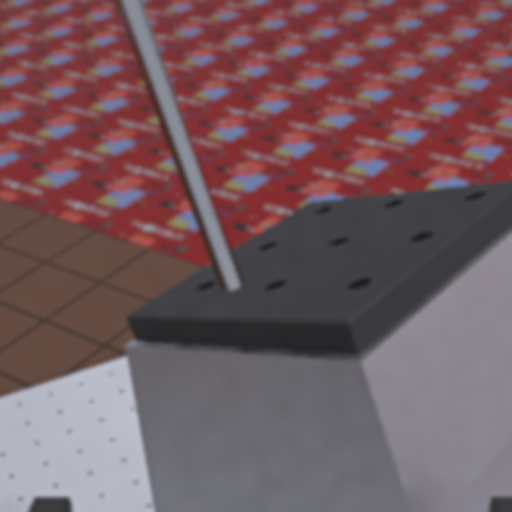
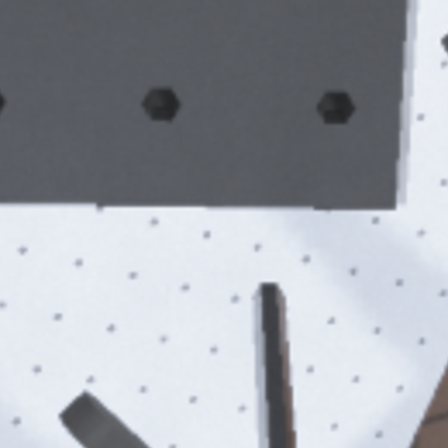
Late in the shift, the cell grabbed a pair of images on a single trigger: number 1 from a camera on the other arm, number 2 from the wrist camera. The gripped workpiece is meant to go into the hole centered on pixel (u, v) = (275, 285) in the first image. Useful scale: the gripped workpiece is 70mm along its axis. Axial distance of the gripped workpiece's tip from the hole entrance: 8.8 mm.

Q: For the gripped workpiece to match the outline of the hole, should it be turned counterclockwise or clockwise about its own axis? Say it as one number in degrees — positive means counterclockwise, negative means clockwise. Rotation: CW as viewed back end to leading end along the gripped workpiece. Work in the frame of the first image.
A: -1
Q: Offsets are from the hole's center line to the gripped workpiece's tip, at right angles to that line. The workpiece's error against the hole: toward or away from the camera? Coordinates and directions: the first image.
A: Toward
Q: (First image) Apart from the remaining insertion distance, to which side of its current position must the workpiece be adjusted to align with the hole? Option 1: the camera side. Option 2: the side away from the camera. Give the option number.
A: 2
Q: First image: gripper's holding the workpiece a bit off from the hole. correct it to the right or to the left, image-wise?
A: to the right
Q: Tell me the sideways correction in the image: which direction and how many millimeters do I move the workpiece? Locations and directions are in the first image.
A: Right, 6.6 mm
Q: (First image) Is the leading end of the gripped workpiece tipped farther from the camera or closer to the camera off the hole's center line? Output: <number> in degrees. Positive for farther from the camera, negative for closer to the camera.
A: 1
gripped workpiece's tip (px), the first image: [232, 287]
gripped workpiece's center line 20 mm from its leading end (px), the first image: [186, 160]
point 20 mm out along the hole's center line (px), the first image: [236, 178]
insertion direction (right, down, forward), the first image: [0.32, 0.88, 0.35]
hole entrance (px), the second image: [161, 104]
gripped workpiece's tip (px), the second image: [268, 294]
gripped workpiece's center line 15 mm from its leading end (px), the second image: [272, 361]
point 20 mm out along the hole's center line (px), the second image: [151, 176]
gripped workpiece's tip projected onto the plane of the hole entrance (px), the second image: [268, 259]
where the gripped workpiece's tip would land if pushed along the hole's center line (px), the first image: [252, 338]
